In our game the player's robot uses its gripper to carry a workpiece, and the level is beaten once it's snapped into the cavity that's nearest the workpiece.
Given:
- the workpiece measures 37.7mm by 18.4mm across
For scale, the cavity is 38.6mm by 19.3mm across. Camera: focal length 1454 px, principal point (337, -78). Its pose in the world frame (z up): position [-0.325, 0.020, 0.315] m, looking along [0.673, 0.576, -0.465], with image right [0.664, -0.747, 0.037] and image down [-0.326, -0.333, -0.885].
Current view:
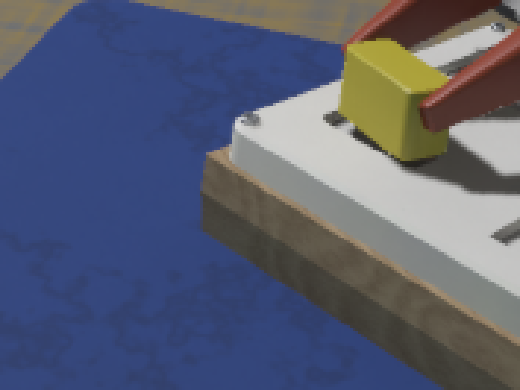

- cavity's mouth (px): (383, 135)
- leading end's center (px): (390, 132)
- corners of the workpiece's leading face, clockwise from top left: (336, 111), (379, 104), (447, 154), (402, 162)
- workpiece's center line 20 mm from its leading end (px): (399, 73)
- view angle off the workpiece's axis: 65 degrees
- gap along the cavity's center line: 2.2 mm
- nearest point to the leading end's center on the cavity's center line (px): (384, 129)
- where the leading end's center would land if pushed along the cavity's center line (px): (389, 138)
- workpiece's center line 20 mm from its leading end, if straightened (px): (401, 74)
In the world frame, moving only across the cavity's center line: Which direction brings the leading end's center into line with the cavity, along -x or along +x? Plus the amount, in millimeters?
+x, 0.1 mm
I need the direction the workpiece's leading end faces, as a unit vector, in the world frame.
[-0.19, -0.05, -0.98]
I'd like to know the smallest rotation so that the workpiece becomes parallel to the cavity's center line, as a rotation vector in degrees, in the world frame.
[3, 0, 0]
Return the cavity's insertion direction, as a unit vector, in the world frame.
[-0.19, 0.00, -0.98]
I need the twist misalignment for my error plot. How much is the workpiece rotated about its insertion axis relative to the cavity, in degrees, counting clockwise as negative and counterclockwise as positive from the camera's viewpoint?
-16°
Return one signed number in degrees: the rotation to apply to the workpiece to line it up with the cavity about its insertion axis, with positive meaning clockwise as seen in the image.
-16
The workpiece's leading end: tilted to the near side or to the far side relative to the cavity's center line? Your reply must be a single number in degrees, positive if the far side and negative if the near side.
-2
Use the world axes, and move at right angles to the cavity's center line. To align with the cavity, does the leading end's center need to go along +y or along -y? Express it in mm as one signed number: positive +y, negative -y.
2.5
